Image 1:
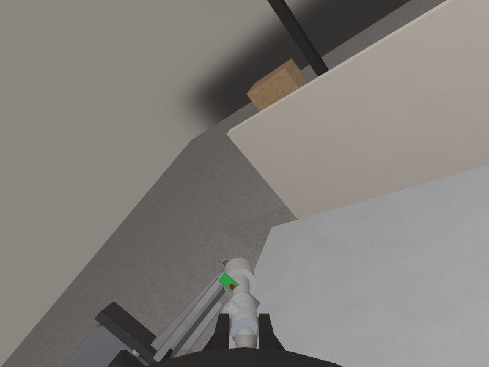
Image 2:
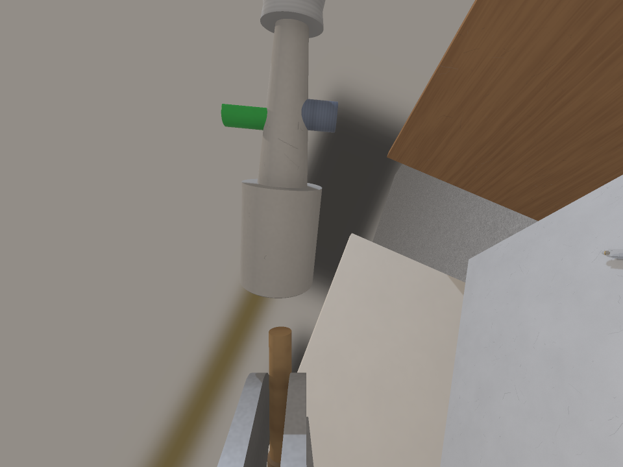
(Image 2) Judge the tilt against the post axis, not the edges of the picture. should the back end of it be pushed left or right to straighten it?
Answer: left
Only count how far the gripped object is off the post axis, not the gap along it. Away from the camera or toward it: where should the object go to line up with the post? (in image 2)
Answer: Toward it
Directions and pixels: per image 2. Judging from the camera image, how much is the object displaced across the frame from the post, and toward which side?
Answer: 1 mm toward the left
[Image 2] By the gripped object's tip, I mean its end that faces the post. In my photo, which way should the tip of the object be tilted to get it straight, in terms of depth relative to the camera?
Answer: Toward the camera
